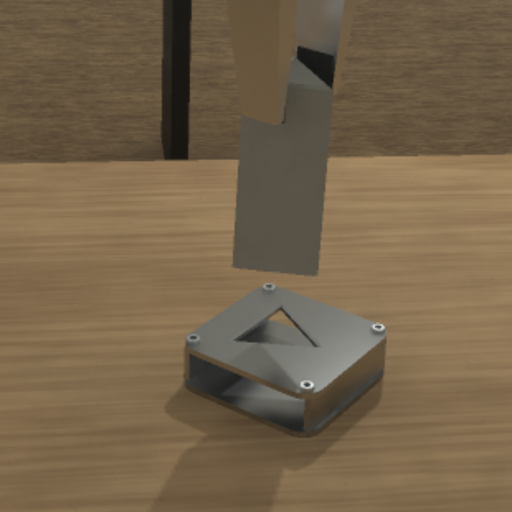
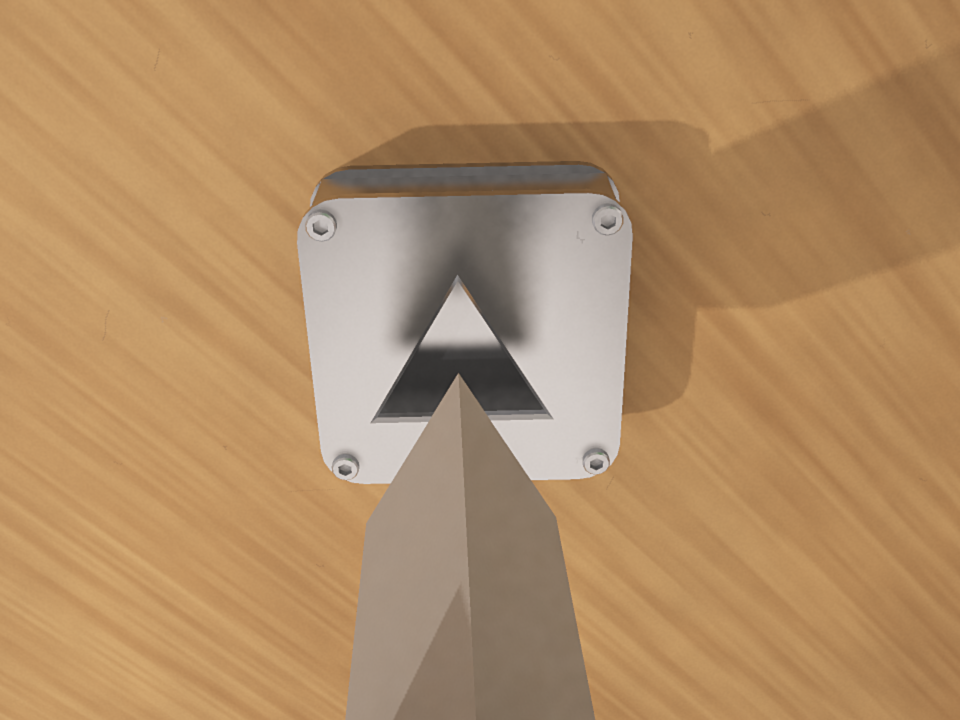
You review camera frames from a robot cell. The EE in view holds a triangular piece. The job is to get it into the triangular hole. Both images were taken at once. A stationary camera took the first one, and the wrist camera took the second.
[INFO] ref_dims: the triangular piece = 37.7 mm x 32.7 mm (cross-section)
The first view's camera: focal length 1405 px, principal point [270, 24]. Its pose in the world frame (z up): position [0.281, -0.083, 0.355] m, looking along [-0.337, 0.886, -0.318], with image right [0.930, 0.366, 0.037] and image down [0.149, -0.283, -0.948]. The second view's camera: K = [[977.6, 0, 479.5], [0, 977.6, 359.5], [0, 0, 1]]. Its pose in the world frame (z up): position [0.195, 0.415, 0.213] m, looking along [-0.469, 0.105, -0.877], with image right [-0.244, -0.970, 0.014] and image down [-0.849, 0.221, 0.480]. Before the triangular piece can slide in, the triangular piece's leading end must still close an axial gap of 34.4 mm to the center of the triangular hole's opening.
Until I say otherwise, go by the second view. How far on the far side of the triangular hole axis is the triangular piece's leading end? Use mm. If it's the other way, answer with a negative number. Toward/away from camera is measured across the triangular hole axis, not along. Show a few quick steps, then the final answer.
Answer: The second view: tip at [460, 470], triangular hole at [460, 375]
The first view: tip at [277, 261], triangular hole at [277, 329]
Let g be the gap along the axis, d the offset away from the second view's camera, and s the offset to the right in the second view
s ≈ 0.1 mm
In the second view it looks 18.5 mm out along the axis: 0.49 g + 0.87 d = 18.5
In the first view it looks 30.0 mm out along the axis: 0.86 g + 0.29 d - 0.42 s = 30.0
Solving: g = 34.3 mm, d = 2.0 mm
So: 2.0
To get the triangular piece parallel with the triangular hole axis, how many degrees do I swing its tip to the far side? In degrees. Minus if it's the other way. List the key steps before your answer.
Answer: If it were straight, the triangular piece would be seen about 35° from end-on
It's seen about 32° from end-on
Its back end leans 35 - 32 = 3° to the near side, so its tip points to the far side
So: -3
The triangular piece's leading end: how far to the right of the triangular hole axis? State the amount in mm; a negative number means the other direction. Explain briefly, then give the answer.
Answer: Tip at [460, 470], triangular hole at [460, 375]
Gap along the axis ≈ 34.4 mm
Pushed straight in, it lands at [460, 381]
Its miss has a component of 0.4 px right
Scale that way ≈ 4.44 px/mm
Offset = 0.4 / 4.44 = 0.1 mm
So: 0.1
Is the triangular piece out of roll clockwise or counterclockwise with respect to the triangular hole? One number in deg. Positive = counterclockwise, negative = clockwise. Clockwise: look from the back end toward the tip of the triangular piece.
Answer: -1
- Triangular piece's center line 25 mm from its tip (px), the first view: [280, 211]
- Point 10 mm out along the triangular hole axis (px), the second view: [460, 398]
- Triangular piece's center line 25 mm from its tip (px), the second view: [463, 548]
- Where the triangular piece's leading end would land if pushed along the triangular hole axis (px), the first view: [274, 328]
